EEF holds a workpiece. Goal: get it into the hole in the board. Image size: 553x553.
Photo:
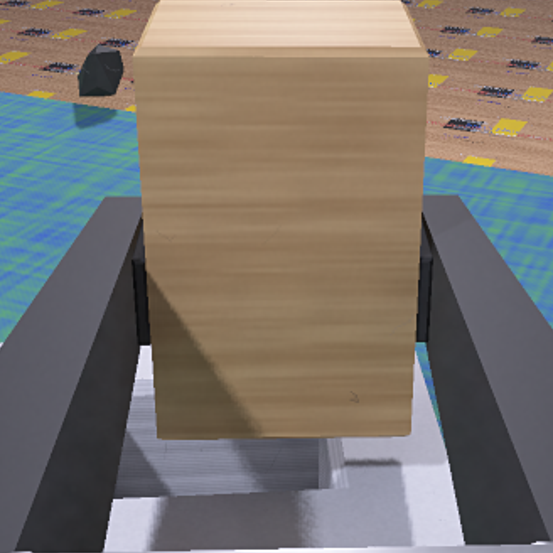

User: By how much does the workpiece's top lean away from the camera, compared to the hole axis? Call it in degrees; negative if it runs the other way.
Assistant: 0

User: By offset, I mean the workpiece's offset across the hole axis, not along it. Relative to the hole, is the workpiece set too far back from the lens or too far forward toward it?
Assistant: Too far forward toward the lens, 3.9 mm.

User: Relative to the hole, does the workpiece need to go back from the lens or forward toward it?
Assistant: Back from the lens, 3.9 mm.

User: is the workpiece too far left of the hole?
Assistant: no

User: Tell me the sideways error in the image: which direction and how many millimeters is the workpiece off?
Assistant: Right, 11.2 mm

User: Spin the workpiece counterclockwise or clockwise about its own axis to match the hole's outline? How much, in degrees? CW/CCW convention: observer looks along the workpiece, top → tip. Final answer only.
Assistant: Counterclockwise, 3 degrees

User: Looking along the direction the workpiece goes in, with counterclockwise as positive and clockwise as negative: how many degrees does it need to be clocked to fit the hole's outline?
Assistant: 3°
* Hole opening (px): [211, 430]
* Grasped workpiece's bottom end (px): [284, 390]
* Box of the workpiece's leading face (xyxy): [165, 346, 402, 440]
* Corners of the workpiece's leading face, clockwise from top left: [179, 349], [387, 346], [402, 436], [165, 440]
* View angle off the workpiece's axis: 58 degrees
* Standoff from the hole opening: 9.4 mm
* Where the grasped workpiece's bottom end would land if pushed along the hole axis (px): [284, 442]
